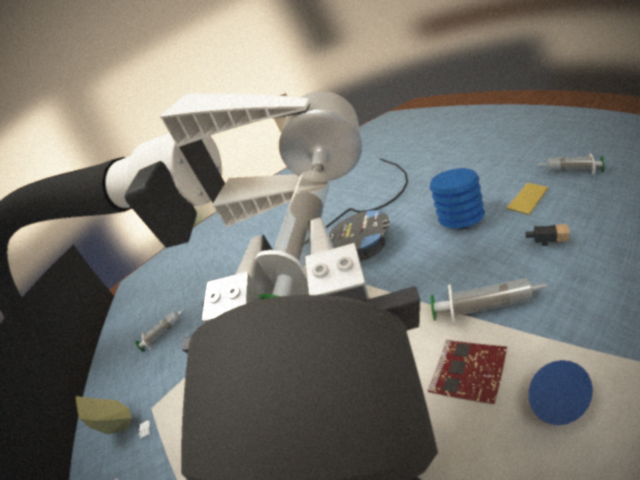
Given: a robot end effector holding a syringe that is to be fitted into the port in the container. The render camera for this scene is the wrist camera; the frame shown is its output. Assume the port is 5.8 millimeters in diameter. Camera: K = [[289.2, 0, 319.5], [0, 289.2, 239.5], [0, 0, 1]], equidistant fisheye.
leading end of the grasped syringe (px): [318, 167]
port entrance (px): [319, 168]
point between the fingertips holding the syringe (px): [291, 238]
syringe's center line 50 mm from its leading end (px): [300, 228]
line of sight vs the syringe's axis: 38 deg
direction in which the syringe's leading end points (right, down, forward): [0.18, -0.76, 0.62]
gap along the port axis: 0.4 mm
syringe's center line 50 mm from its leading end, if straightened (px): [315, 226]
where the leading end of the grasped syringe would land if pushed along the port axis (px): [318, 166]
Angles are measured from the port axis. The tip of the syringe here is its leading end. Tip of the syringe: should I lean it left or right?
Left.
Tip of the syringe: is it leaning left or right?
Right.
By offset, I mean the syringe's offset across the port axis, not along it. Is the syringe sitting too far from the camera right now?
No
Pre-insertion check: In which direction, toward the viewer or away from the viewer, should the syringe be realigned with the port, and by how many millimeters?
Away from the viewer, 1.1 mm
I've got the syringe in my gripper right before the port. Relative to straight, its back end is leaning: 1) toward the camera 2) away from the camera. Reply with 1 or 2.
2
